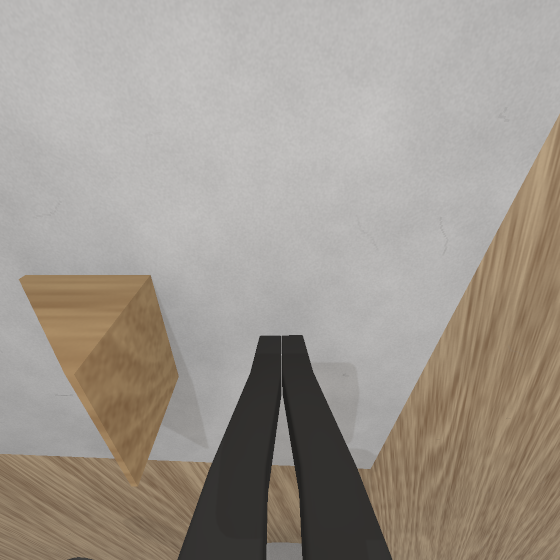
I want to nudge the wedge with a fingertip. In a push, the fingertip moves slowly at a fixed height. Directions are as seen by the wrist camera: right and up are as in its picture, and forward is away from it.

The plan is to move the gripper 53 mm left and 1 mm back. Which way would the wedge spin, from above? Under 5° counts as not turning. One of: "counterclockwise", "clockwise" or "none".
none

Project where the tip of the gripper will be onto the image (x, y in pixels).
(139, 346)

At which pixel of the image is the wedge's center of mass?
(108, 360)

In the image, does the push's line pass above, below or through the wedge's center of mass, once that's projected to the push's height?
Through it
